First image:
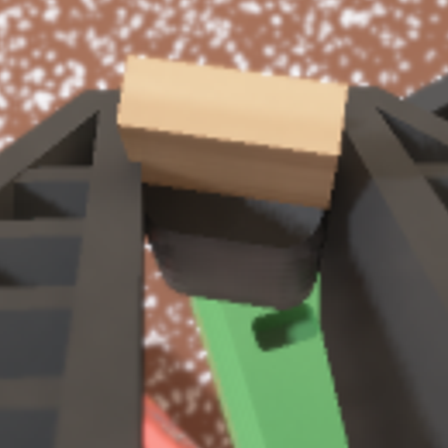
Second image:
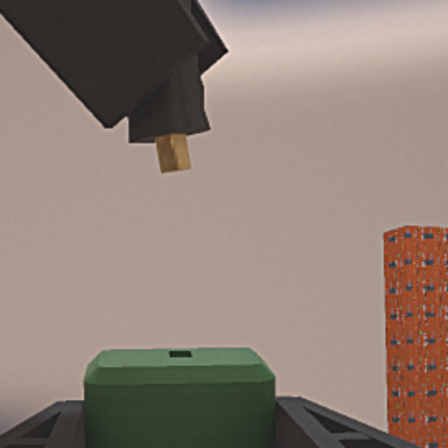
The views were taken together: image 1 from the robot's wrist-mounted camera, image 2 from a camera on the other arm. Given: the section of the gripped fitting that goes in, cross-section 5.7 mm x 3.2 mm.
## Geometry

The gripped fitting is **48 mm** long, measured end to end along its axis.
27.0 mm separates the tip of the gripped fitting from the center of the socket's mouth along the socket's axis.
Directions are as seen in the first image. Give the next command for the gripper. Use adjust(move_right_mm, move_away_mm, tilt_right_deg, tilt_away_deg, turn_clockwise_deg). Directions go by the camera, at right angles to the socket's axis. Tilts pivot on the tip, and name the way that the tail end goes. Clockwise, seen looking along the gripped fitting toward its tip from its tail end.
adjust(3.2, 1.1, -1, 9, -25)
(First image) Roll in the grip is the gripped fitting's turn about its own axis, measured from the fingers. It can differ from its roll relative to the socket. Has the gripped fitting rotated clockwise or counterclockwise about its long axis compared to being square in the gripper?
Clockwise
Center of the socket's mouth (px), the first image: [285, 327]
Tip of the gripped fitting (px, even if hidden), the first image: [242, 246]
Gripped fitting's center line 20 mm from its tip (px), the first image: [238, 200]
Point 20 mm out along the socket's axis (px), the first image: [283, 259]
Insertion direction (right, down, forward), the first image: [0.09, 0.42, 0.90]
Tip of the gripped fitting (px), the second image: [176, 171]
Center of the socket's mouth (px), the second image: [180, 354]
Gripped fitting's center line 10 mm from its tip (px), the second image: [164, 101]
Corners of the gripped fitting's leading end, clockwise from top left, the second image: [158, 173], [178, 169], [193, 168], [173, 172]
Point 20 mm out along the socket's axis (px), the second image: [179, 219]
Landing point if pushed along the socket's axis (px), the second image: [177, 350]
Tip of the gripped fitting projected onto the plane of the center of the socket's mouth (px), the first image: [251, 340]
